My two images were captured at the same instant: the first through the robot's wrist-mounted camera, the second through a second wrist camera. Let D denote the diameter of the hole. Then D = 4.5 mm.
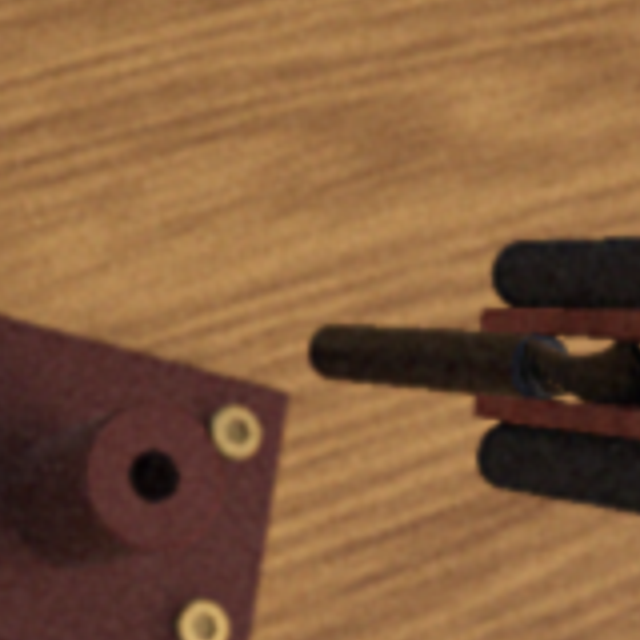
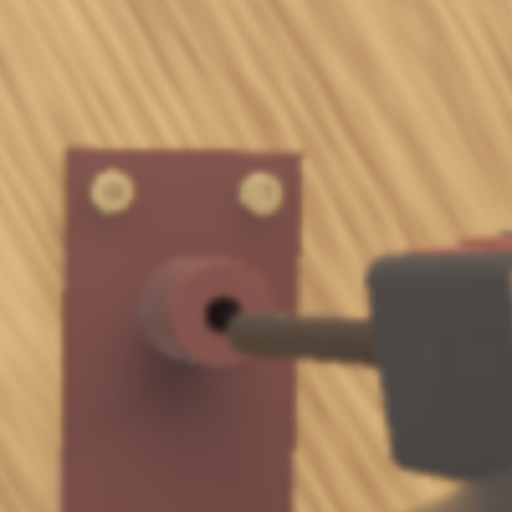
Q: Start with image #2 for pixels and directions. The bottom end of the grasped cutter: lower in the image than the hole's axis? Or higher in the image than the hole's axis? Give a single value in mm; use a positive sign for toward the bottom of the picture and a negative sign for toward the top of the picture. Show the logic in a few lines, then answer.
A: Leading end at (244, 333), hole at (223, 315)
Gap along the axis ≈ 30.5 mm
Pushed straight in, it lands at (178, 317)
Its miss has a component of 2.4 px toward the bottom of the picture
Scale that way ≈ 9.06 px/mm
Offset = 2.4 / 9.06 = 0.3 mm
So: 0.3
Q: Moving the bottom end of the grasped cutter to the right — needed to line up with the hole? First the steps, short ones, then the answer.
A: Leading end at (244, 333), hole at (223, 315)
Gap along the axis ≈ 30.5 mm
Pushed straight in, it lands at (178, 317)
Its miss has a component of 44.7 px to the left
Scale that way ≈ 8.93 px/mm
Offset = 44.7 / 8.93 = 5.0 mm
So: yes
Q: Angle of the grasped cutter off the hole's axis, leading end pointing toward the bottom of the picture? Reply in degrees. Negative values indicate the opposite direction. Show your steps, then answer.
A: Leading end at (244, 333)
20 mm back along its center line: (355, 341)
If it were straight, that would be at (306, 347)
The difference has a component of 5.6 px toward the top of the picture
At about 12.69 px/mm, that's 5.6 / 12.69 = 0.4 mm
Its back end leans asin(0.4 / 20) = 1° that way, so its leading end points toward the bottom of the picture
So: 1
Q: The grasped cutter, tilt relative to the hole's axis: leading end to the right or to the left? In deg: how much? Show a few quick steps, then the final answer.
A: Leading end at (244, 333)
20 mm back along its center line: (355, 341)
If it were straight, that would be at (306, 347)
The difference has a component of 51.2 px to the right
At about 12.44 px/mm, that's 51.2 / 12.44 = 4.1 mm
Its back end leans asin(4.1 / 20) = 12° that way, so its leading end points to the left
So: 12 degrees left
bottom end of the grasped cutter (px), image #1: (331, 351)
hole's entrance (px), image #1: (154, 476)
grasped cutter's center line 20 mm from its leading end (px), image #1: (479, 363)
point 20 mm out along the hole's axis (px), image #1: (258, 443)
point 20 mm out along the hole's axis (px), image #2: (269, 324)
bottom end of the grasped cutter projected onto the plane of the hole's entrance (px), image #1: (160, 416)
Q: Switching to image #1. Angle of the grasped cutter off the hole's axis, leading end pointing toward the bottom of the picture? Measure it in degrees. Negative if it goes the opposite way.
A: -11
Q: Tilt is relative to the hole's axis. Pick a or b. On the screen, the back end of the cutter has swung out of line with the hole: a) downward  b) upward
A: a
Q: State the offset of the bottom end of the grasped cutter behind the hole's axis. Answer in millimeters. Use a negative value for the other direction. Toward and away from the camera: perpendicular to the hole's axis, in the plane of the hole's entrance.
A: 2.3
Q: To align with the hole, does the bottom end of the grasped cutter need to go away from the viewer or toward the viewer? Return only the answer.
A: toward
